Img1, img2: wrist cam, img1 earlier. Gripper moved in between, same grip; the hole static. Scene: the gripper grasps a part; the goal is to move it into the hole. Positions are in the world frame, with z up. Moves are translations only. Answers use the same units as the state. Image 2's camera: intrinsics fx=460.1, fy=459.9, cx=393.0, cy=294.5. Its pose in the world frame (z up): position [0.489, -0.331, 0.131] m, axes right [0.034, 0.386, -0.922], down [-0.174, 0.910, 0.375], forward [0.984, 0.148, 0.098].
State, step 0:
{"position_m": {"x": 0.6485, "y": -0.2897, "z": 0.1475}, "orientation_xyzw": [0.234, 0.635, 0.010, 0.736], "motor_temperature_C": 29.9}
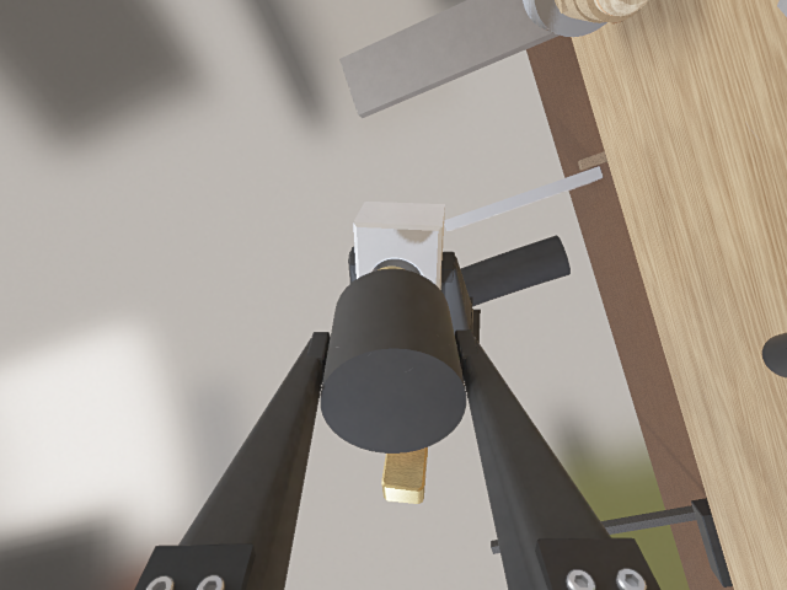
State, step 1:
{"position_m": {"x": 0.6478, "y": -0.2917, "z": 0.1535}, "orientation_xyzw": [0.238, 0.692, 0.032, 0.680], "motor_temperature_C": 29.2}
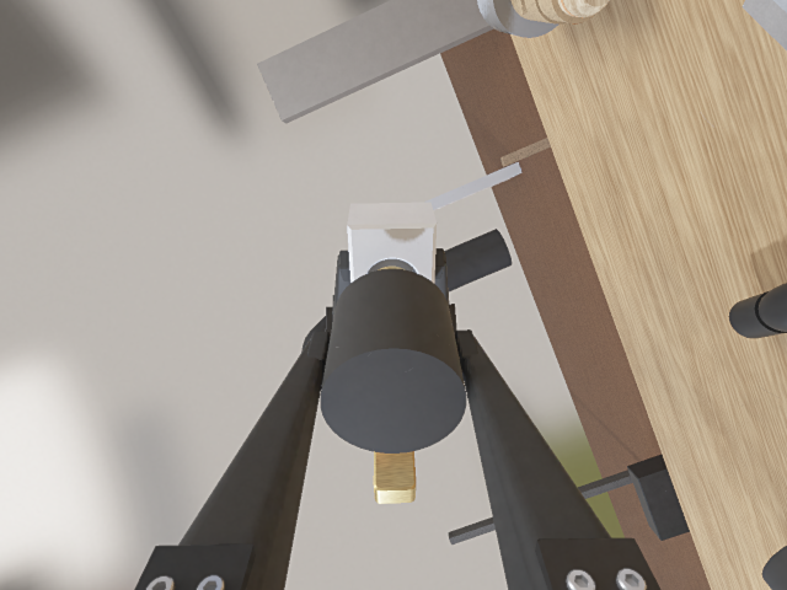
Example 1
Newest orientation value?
[0.238, 0.692, 0.032, 0.680]
